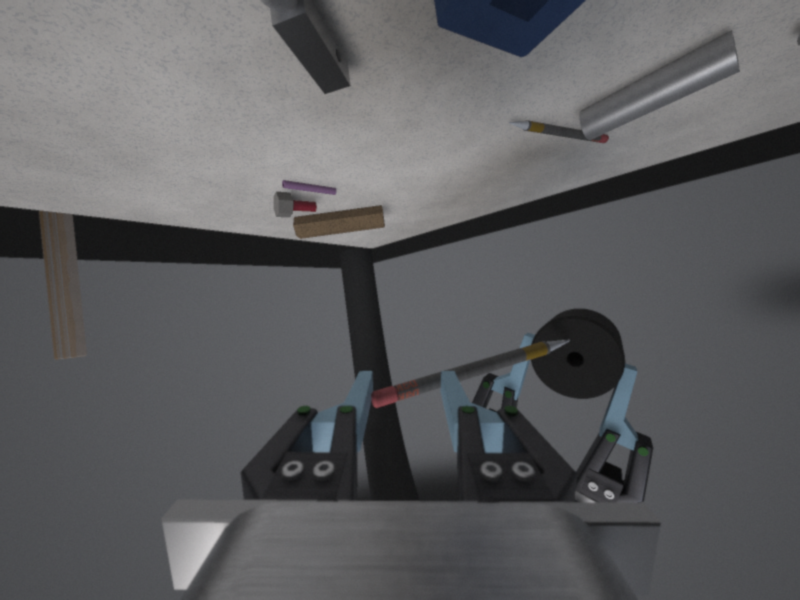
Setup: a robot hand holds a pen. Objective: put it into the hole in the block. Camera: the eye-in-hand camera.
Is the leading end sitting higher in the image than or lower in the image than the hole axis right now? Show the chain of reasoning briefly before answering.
Leading end at (569, 340), hole at (574, 359)
Gap along the axis ≈ 0.4 mm
Pushed straight in, it lands at (569, 340)
Its miss has a component of 18.4 px up in the image
Scale that way ≈ 1.73 px/mm
Offset = 18.4 / 1.73 = 10.6 mm
=> Higher
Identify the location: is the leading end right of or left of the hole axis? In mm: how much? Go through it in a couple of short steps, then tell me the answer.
Leading end at (569, 340), hole at (574, 359)
Gap along the axis ≈ 0.4 mm
Pushed straight in, it lands at (569, 340)
Its miss has a component of 6.2 px left
Scale that way ≈ 2.0 px/mm
Offset = 6.2 / 2.0 = 3.1 mm
=> 3.1 mm left
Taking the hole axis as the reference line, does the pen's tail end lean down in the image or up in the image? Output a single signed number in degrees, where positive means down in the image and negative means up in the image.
9
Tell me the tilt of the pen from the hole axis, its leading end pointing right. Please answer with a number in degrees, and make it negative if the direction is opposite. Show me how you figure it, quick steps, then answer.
Leading end at (569, 340)
50 mm back along its center line: (496, 362)
If it were straight, that would be at (557, 360)
The difference has a component of 66.5 px left
At about 2.22 px/mm, that's 66.5 / 2.22 = 30.0 mm
Its tail end leans asin(30.0 / 50) = 37° that way, so its leading end points right
=> 37
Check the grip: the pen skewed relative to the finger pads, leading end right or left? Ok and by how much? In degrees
67° right
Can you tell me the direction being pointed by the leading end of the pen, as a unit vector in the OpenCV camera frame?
[0.93, -0.19, 0.32]
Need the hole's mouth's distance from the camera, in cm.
21.0 cm
